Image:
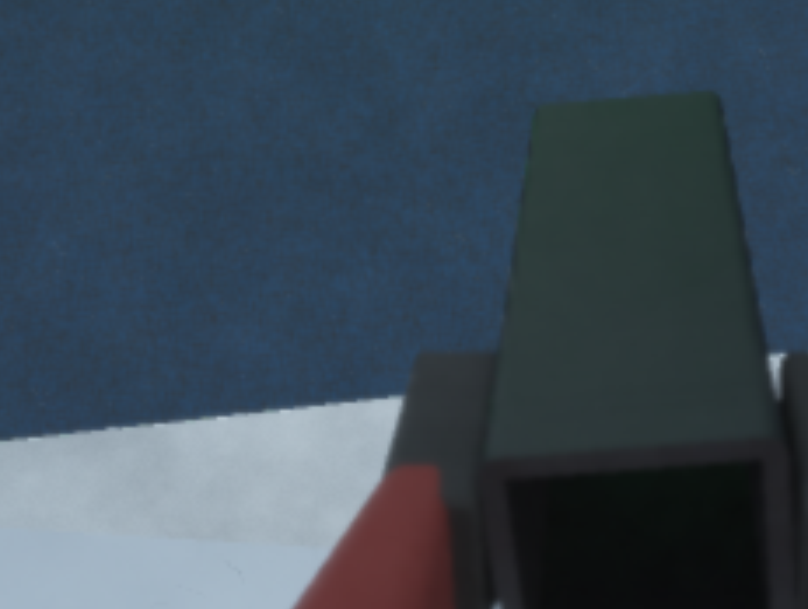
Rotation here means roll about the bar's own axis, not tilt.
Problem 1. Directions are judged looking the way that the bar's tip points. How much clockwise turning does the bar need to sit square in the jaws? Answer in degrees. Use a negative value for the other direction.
+5

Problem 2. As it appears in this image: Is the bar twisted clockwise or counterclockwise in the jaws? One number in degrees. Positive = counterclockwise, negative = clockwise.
+5

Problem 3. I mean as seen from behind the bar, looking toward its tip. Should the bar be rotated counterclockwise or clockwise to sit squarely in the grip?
clockwise
